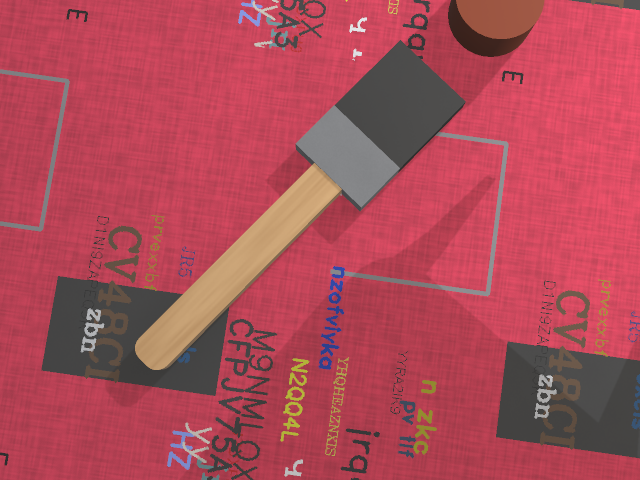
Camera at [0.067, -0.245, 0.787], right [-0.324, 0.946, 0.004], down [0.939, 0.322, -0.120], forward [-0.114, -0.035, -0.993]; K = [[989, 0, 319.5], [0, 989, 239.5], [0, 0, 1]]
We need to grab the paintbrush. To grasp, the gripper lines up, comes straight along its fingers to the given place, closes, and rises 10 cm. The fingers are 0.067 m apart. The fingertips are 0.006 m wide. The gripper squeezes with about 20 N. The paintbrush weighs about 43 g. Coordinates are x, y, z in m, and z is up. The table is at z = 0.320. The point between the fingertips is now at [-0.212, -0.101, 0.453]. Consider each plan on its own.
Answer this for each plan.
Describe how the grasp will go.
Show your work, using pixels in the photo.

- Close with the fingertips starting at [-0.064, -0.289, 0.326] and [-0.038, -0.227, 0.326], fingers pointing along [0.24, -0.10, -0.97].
Open fingertips: [318, 70] and [424, 160]
Their height above the table: 0.006 m
Way in: clear.
The fingers overlap it by 0.007 m from their tips.
Width at the pads: 0.042 m
Once gripped, the pads press on it head-on.
Weight: about 43 g
Center of mass: [319, 186]
The pads can hold that.
Answer: It's held firmly, and lifts cleanly.

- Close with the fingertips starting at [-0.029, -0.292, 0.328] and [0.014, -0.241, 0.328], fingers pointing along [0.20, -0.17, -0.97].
Open fingertips: [287, 134] and [361, 254]
Their height above the table: 0.008 m
Way in: clear.
The fingers overlap it by 0.006 m from their tips.
Width at the pads: 0.031 m
Once gripped, the pads press on it about 10° from head-on.
Weight: about 43 g
Center of mass: [319, 186]
The pads can hold that.
Answer: It's held firmly, and lifts cleanly.

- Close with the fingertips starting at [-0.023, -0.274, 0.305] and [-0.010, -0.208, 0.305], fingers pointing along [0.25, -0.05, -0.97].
Open fingertips: [320, 168] and [438, 235]
Their height above the table: -0.015 m
Way in: a finger hits the paintbrush at [330, 137].
Answer: A finger hits the paintbrush on the way in.
